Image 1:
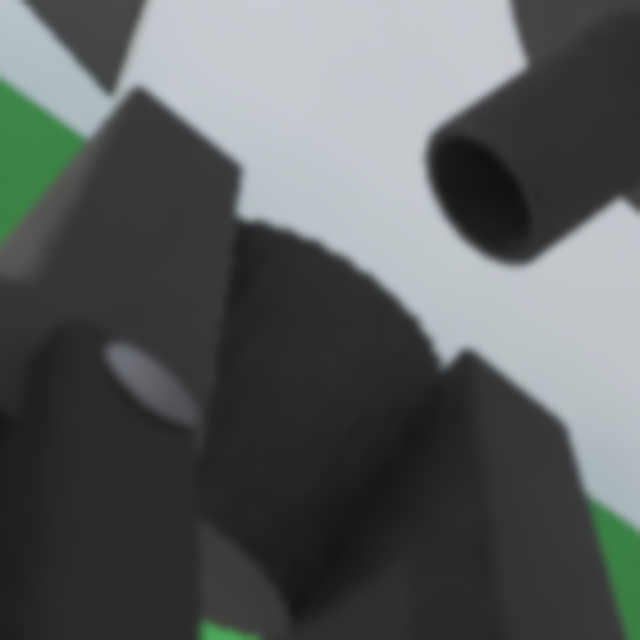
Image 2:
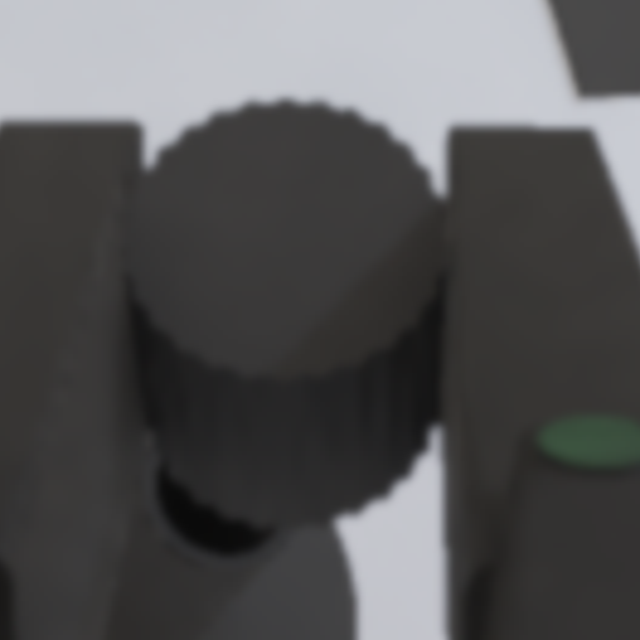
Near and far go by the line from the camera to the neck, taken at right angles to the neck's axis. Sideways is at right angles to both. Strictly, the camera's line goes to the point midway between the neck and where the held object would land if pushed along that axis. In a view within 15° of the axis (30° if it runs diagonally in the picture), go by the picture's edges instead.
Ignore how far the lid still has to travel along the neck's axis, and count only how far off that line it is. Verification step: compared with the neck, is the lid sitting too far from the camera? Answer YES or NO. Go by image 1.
YES

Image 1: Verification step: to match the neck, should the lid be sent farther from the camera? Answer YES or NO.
NO

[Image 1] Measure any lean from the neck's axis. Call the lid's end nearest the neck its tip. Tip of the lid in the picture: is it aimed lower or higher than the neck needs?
higher

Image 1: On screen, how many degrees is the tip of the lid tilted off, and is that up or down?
20°, up

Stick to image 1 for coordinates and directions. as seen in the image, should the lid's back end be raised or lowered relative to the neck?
it should be raised.
